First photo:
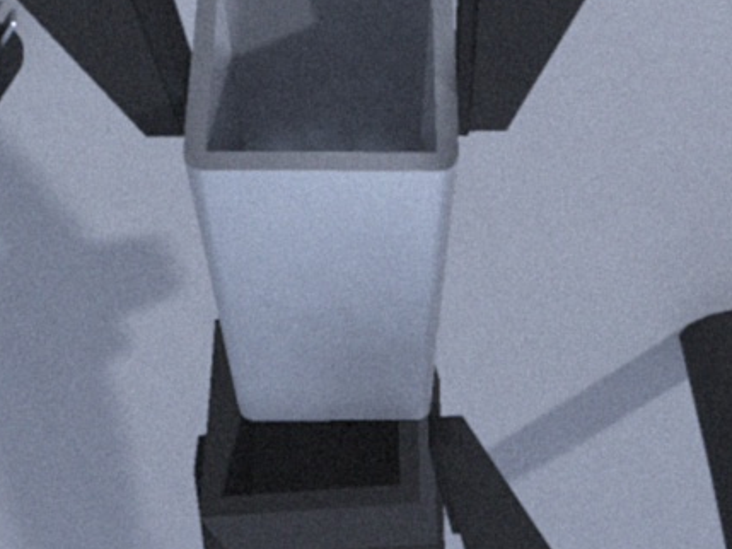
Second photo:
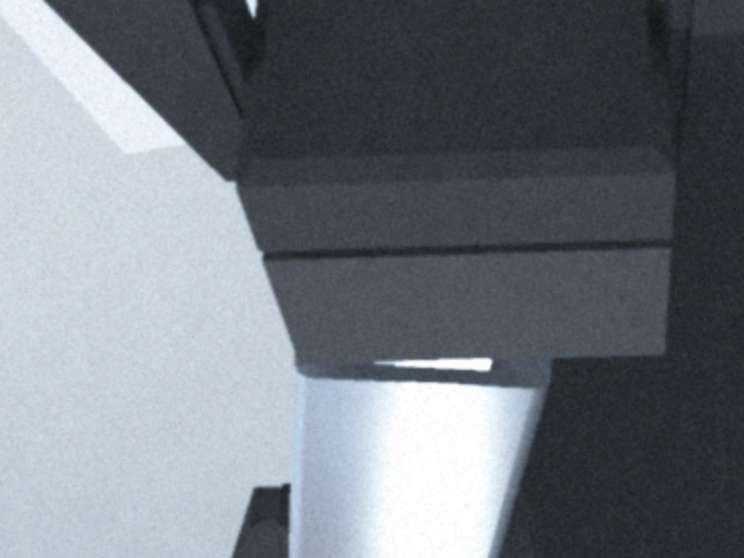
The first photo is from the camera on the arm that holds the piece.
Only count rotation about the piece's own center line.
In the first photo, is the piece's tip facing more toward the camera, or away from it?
away

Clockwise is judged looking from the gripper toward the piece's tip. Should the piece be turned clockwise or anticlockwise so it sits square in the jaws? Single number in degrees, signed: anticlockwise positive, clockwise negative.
0
